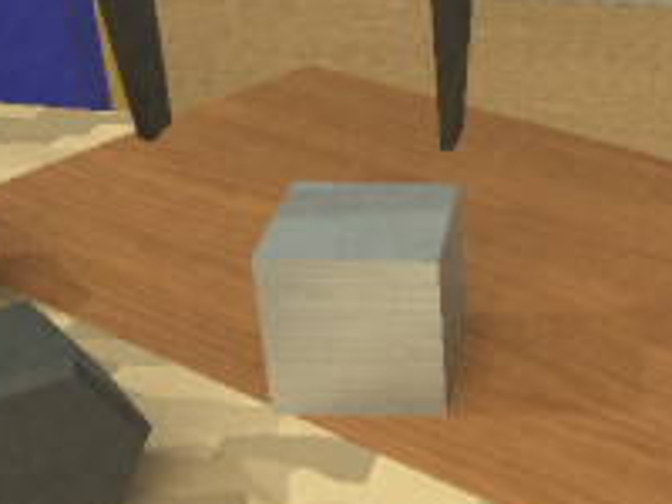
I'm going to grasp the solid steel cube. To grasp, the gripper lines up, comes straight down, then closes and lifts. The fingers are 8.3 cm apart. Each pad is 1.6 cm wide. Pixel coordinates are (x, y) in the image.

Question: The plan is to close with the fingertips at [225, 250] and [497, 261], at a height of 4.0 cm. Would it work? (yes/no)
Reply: yes
